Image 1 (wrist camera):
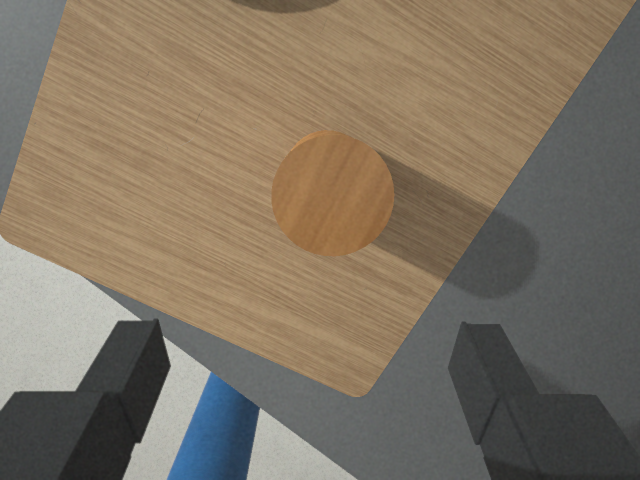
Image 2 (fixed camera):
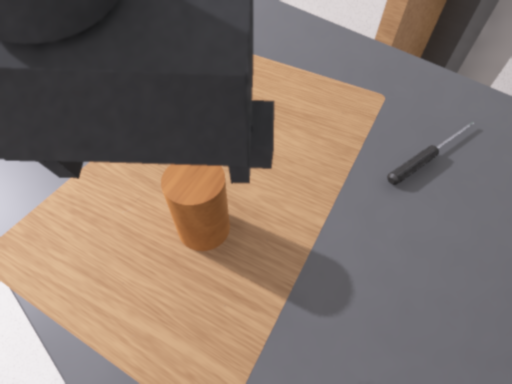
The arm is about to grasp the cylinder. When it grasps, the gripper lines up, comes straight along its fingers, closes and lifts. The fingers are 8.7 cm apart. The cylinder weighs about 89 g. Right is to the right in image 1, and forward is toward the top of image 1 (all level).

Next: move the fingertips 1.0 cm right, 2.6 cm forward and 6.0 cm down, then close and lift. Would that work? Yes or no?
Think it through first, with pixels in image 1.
Open fingertips: (232, 211) and (434, 214)
Their height above the table: 6.8 cm
Way in: clear.
The fingers overlap it by 1.0 cm from their tips.
Width at the pads: 4.9 cm
Once gripped, the pads press on it head-on.
Weight: about 89 g
Center of mass: (329, 183)
The pads can hold that.
Answer: Yes

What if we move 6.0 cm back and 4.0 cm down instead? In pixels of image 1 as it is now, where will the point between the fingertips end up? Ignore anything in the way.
(312, 411)

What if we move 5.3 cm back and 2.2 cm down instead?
(312, 429)
